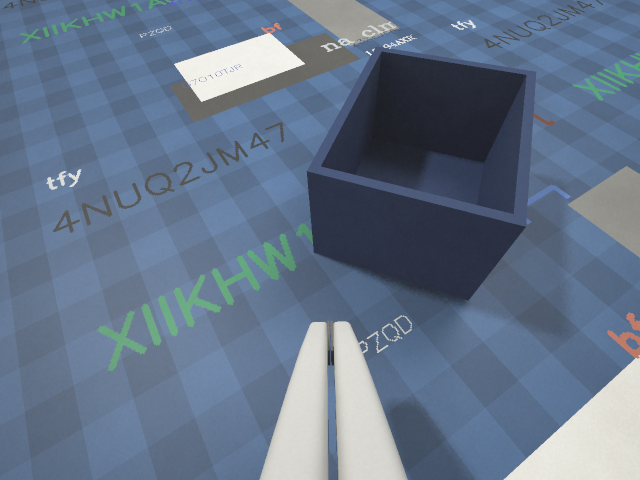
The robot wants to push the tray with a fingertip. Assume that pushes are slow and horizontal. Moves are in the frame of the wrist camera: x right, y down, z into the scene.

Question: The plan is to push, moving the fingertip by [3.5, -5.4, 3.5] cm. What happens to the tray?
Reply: It slides along with almost no turn.
